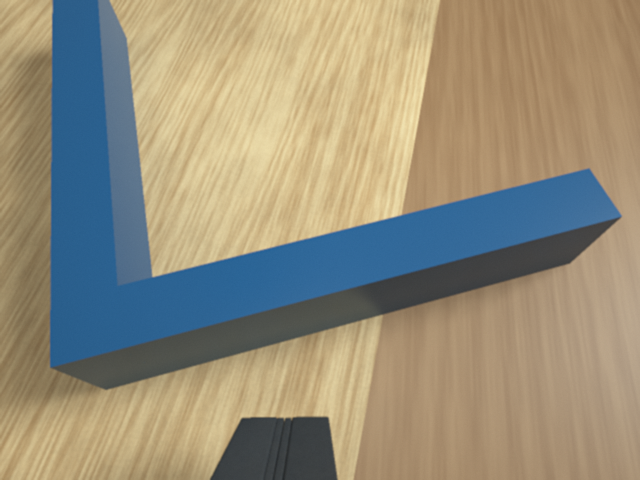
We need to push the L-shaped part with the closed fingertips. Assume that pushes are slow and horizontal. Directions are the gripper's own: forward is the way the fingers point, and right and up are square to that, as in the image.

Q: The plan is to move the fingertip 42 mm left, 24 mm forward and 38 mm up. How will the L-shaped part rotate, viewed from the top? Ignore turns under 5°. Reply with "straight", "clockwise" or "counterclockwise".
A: clockwise

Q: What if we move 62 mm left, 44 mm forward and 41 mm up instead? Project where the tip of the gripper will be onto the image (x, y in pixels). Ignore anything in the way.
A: [100, 257]

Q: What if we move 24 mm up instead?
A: [283, 350]
